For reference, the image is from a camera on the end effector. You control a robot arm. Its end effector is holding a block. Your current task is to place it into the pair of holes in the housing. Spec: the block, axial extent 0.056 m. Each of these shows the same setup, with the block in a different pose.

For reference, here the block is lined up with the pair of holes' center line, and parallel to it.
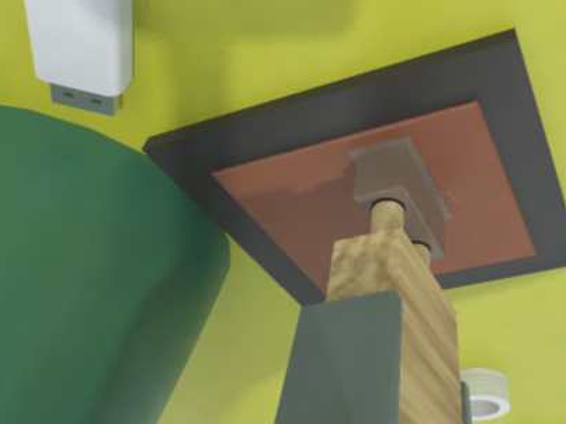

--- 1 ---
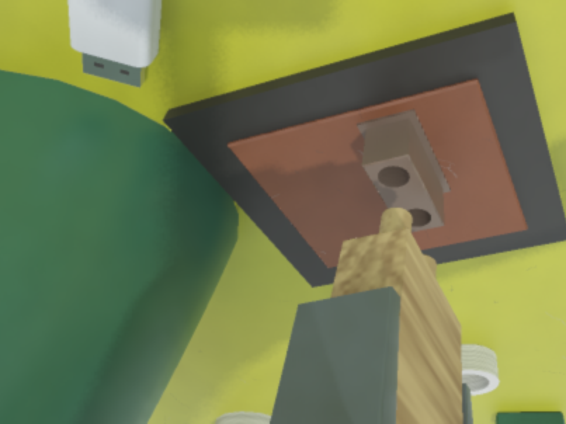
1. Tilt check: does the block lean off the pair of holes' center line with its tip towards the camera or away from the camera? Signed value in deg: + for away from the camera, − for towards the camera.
5

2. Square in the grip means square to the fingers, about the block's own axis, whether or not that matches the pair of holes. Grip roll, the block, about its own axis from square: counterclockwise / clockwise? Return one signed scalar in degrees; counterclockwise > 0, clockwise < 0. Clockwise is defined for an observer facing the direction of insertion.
0

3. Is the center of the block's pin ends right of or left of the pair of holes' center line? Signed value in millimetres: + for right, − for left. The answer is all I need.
1

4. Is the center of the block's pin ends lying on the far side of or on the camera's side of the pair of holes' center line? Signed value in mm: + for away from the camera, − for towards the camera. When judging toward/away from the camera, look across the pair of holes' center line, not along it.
2

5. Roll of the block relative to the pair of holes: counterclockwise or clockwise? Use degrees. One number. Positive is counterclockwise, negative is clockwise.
1

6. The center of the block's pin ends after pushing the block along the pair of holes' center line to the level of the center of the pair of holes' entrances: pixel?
(410, 202)

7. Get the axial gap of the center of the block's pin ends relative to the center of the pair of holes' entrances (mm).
12 mm
